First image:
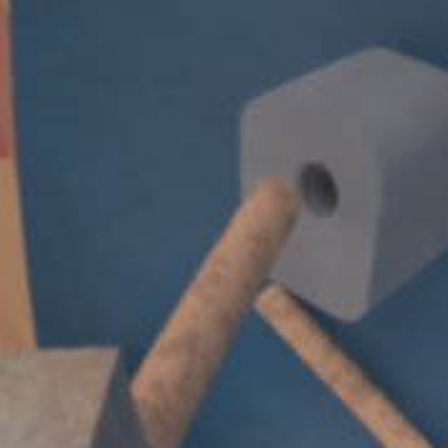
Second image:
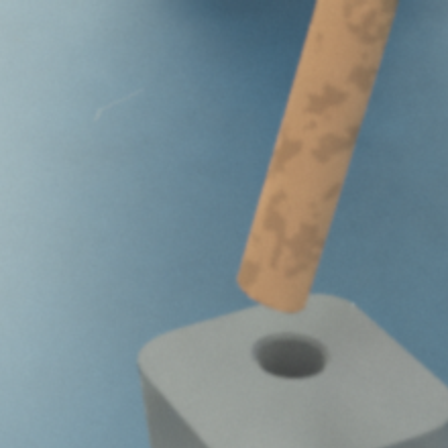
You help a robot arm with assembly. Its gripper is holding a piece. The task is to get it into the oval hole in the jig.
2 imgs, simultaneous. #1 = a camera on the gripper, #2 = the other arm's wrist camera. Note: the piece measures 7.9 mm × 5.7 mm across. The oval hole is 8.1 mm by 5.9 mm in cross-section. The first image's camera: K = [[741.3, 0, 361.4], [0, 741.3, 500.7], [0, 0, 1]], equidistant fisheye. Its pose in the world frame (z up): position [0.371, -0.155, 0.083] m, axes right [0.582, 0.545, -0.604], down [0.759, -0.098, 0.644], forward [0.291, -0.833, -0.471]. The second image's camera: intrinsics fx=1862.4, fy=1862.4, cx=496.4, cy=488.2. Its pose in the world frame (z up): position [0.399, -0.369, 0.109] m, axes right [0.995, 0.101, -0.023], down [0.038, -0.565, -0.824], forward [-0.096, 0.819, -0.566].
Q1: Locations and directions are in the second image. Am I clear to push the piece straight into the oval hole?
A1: Not yet. Tilt the piece's back end 21 deg left and 8 deg towards the camera, pivoting on its tip. Roll it 5 deg clockwise, as seen from its back end. Move the piece 1 mm right and 1 mm towards the camera. Then push it straight in.
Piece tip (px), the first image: [277, 202]
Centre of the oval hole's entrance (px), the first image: [315, 192]
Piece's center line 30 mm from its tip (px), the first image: [167, 391]
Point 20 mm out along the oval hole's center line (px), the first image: [195, 271]
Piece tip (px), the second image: [270, 295]
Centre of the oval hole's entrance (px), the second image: [290, 355]
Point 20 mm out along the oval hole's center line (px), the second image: [270, 153]
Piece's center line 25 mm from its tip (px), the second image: [349, 29]
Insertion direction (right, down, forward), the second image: [0.02, 0.82, 0.57]
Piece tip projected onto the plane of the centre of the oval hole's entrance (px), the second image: [276, 352]
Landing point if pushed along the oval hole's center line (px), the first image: [310, 182]
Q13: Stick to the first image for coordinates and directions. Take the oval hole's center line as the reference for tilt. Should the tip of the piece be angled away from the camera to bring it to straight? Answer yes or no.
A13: no
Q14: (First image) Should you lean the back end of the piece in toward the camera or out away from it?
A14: away
